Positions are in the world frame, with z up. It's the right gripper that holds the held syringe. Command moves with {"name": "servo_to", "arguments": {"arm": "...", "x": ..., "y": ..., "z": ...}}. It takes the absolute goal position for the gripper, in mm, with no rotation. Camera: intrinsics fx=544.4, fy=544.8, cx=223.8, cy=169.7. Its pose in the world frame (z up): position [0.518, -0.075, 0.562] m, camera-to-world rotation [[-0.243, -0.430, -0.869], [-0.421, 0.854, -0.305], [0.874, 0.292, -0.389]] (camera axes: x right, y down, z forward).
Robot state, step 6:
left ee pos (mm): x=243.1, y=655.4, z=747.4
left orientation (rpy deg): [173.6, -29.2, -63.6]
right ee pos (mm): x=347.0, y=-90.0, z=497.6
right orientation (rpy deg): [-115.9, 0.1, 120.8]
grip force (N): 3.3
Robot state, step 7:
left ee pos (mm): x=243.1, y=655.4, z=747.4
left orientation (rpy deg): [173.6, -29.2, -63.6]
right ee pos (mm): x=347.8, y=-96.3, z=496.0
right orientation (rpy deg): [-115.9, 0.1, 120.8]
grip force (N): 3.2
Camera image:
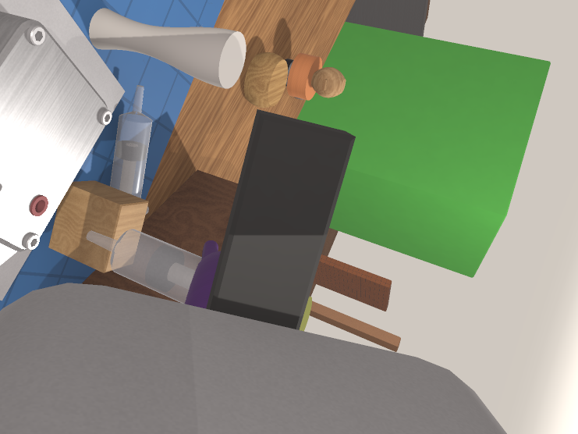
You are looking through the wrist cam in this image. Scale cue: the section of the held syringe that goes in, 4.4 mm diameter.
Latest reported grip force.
3.2 N

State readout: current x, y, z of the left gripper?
x=243.1, y=655.4, z=747.4

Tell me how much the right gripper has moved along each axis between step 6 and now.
x=0.8, y=-6.3, z=-1.6
